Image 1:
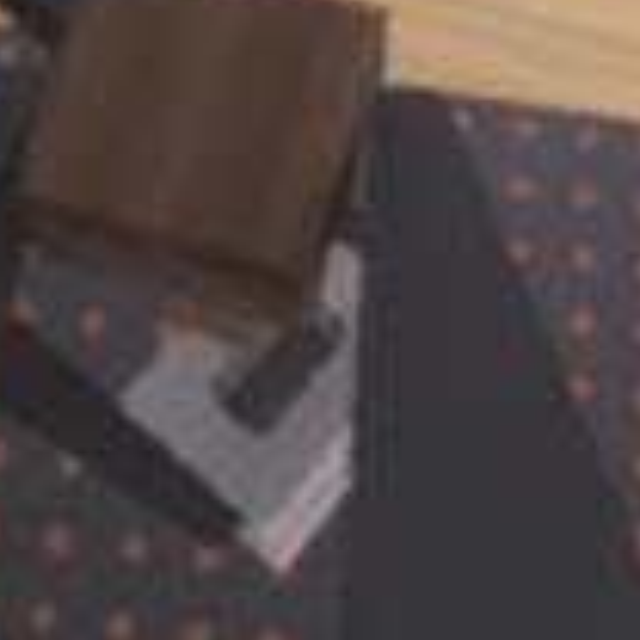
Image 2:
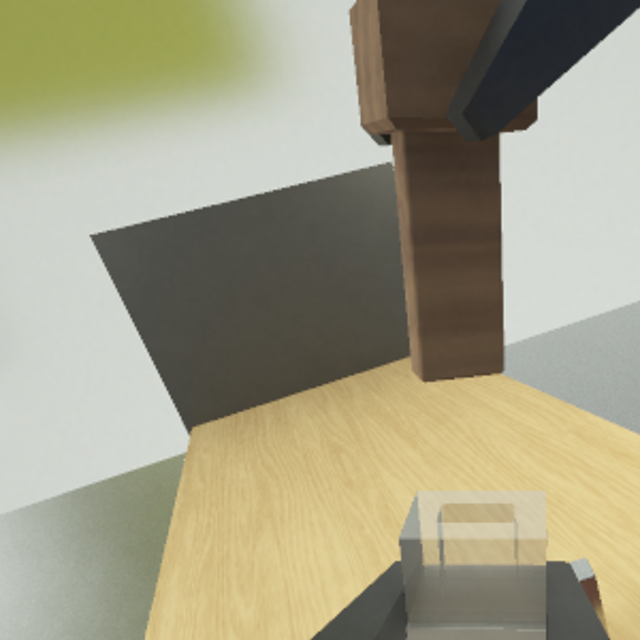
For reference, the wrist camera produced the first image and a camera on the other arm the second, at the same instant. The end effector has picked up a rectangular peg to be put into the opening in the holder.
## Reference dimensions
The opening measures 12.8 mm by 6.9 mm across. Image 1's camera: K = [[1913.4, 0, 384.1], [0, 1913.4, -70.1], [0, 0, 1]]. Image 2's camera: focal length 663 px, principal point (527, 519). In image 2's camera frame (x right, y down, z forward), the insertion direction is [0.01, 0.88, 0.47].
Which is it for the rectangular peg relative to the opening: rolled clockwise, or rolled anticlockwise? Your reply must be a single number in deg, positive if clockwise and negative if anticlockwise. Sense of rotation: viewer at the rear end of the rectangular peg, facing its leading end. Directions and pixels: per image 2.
-23
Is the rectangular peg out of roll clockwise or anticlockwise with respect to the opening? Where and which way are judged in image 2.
Anticlockwise
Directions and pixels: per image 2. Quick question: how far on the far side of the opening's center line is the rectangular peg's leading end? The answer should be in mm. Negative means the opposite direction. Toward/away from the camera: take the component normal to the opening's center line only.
-3.4
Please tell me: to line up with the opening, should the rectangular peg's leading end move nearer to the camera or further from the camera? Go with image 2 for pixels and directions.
Further
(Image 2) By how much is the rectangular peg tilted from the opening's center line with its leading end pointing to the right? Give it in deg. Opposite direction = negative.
0
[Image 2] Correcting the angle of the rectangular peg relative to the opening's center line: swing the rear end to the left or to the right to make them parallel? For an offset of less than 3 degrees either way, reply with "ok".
ok
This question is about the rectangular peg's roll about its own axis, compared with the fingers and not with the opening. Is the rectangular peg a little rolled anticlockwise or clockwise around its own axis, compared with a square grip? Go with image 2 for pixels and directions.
Clockwise
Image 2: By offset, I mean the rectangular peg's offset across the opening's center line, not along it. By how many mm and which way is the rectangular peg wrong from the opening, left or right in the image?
1.8 mm left
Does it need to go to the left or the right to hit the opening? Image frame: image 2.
right
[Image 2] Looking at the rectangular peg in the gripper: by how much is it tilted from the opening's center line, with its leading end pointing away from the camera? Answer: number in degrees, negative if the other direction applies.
0
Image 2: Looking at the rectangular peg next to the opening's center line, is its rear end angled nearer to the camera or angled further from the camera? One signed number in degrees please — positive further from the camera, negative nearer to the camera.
0
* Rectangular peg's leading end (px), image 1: (242, 264)
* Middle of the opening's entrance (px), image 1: (278, 359)
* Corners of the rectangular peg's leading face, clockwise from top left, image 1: (227, 177), (305, 199), (257, 353), (177, 330)
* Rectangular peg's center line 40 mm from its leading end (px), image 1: (202, 118)
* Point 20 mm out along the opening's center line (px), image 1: (268, 318)
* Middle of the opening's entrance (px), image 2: (477, 513)
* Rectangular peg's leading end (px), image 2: (458, 372)
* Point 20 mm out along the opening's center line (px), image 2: (471, 395)
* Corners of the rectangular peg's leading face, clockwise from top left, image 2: (411, 371), (491, 363), (506, 374), (421, 383)
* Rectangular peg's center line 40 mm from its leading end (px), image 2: (439, 29)
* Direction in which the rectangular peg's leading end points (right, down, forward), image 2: [0.01, 0.88, 0.47]
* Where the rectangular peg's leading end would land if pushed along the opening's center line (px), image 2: (466, 523)
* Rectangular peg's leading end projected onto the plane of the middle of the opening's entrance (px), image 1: (257, 321)
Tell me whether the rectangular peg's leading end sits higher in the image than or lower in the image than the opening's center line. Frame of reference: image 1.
Higher
